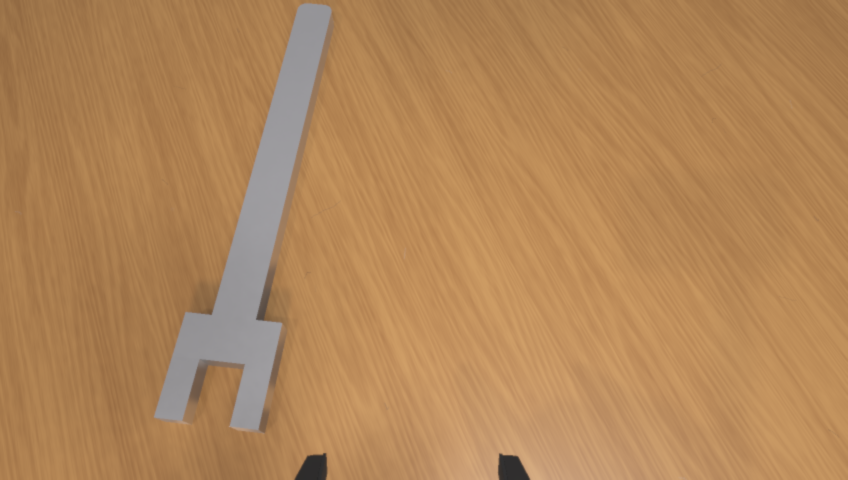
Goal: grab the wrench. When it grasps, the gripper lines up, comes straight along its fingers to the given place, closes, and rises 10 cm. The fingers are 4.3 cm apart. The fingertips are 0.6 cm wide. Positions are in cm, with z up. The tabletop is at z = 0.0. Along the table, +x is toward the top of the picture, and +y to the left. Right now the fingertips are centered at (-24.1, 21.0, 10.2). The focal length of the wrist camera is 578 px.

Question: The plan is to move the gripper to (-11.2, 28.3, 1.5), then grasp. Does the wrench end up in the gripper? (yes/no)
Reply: no
